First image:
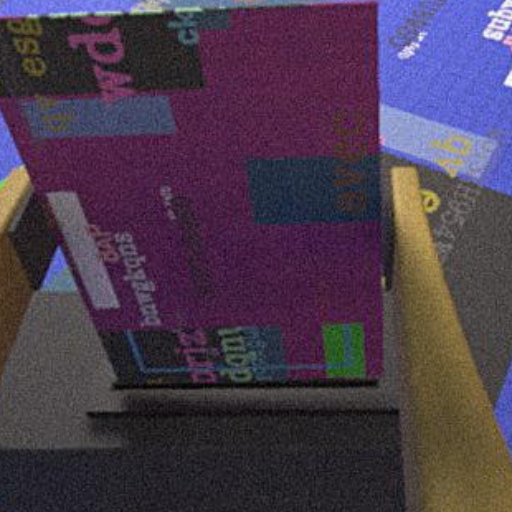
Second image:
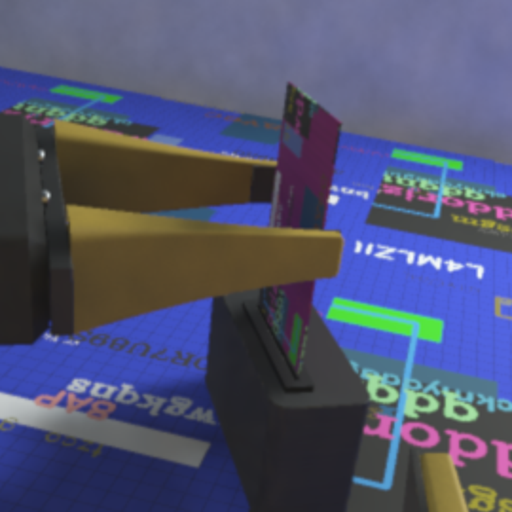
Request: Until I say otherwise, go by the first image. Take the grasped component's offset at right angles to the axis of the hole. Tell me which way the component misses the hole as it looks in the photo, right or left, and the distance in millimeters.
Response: Right, 1.4 millimeters

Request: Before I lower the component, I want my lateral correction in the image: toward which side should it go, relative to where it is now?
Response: The left.
